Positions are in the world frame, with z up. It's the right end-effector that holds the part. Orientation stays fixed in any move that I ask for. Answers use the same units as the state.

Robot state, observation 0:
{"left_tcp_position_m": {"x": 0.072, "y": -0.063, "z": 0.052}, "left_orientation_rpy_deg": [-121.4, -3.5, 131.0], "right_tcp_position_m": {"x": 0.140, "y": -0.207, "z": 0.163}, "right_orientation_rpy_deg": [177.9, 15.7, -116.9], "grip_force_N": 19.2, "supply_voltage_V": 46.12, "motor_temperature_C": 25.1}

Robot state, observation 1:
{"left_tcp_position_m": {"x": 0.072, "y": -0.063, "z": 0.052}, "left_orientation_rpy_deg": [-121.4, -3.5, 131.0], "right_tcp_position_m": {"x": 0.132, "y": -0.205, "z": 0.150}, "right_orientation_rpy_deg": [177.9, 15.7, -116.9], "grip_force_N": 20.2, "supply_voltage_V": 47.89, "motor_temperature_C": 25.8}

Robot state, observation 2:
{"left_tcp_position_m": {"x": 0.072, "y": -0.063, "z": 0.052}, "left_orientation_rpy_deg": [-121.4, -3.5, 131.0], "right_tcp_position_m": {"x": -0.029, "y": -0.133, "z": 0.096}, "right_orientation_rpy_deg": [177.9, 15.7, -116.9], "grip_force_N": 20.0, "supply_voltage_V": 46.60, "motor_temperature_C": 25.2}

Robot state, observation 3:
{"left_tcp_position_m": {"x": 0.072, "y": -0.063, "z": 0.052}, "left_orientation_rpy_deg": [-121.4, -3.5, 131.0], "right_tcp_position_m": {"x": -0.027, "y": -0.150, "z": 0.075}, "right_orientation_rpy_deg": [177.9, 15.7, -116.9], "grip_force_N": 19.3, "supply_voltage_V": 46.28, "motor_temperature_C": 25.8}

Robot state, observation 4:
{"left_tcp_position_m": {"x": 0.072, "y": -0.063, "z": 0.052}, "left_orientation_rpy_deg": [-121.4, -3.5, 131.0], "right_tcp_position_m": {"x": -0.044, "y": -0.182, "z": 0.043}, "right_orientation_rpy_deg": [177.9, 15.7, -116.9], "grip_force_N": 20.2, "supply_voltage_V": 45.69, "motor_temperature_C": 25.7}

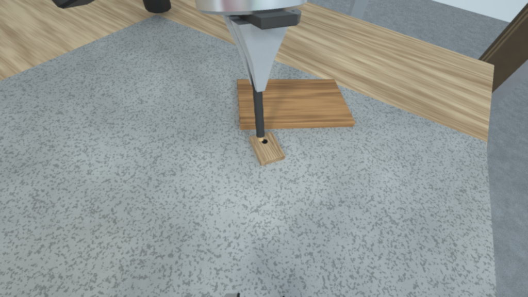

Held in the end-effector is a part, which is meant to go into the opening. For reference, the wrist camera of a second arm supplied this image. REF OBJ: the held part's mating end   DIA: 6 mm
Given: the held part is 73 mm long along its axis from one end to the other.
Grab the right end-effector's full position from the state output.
{"x": -0.044, "y": -0.182, "z": 0.043}

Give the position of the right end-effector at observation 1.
{"x": 0.132, "y": -0.205, "z": 0.150}
